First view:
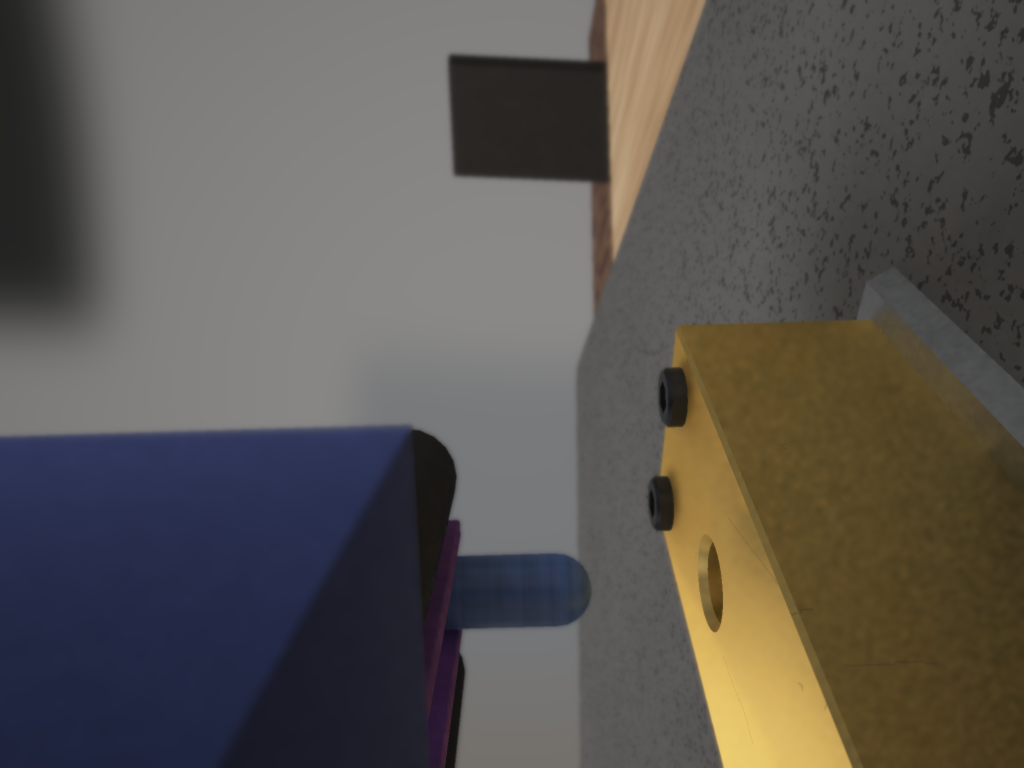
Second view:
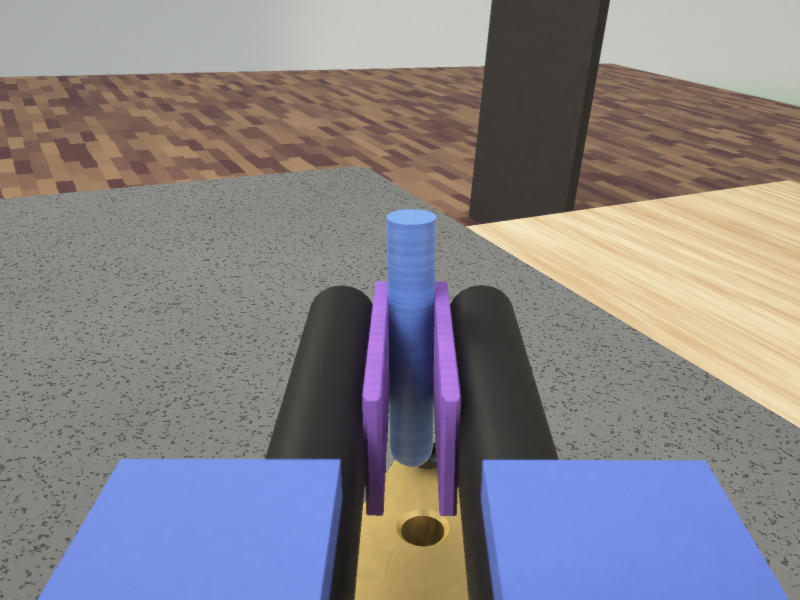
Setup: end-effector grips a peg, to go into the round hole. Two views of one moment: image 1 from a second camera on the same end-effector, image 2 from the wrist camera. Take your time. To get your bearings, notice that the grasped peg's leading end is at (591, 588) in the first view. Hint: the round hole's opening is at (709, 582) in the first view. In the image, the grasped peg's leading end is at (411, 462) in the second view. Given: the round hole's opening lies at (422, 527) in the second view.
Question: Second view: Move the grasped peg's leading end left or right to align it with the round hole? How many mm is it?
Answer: Right, 2 mm
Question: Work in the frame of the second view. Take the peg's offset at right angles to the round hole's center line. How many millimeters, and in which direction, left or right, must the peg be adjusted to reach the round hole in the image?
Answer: 2 mm, right
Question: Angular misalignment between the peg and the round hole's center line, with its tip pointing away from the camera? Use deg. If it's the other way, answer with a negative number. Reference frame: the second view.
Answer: 0.0
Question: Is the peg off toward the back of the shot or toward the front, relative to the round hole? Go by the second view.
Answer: Toward the back
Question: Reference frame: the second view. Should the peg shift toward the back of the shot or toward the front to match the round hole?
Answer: Toward the front
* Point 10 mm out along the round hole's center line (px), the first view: (600, 585)
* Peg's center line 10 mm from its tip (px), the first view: (487, 591)
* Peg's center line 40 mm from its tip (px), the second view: (411, 227)
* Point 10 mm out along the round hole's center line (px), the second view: (423, 477)
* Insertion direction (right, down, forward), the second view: [0.01, 0.91, 0.42]
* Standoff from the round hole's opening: 11 mm
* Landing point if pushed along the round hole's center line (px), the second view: (411, 513)
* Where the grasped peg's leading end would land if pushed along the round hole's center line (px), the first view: (700, 585)
